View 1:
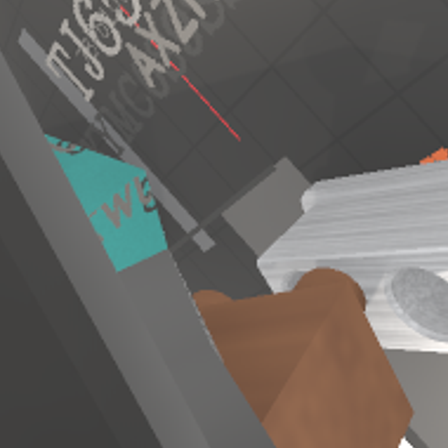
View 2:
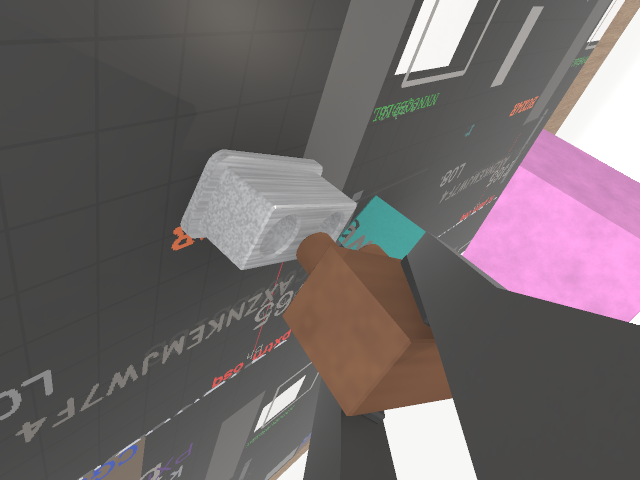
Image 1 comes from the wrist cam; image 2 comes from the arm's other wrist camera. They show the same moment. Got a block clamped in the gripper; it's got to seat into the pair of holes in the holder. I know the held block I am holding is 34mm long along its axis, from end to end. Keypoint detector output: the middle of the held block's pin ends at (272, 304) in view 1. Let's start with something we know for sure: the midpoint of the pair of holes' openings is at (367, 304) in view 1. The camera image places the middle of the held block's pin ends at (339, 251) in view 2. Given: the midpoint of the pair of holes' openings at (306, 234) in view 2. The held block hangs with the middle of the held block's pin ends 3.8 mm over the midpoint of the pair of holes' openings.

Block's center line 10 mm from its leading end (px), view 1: (238, 353)
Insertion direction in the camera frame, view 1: [0.70, -0.60, 0.39]
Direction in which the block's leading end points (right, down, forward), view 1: [0.53, -0.55, 0.65]
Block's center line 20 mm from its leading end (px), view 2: (395, 317)
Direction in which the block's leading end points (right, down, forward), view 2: [-0.50, -0.61, 0.62]
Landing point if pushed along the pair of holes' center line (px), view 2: (327, 241)
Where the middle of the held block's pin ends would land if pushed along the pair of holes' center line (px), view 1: (291, 285)
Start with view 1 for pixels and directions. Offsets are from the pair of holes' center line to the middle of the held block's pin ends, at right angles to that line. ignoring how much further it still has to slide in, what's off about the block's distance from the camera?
it's too far
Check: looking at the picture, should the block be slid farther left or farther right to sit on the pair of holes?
Farther right
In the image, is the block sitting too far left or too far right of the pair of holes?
Left
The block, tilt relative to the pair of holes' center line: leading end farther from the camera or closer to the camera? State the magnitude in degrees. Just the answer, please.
16.3° farther
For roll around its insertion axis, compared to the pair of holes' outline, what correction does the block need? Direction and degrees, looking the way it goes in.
Counterclockwise 2.7°
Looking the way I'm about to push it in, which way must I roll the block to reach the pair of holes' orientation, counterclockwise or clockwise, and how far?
Counterclockwise, 2.7°.
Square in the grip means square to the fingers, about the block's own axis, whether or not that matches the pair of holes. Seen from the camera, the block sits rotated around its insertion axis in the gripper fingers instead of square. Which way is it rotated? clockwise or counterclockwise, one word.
counterclockwise
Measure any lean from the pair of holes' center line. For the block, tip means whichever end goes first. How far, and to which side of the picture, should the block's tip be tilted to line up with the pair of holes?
7.6° to the right
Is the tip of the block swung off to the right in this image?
No.
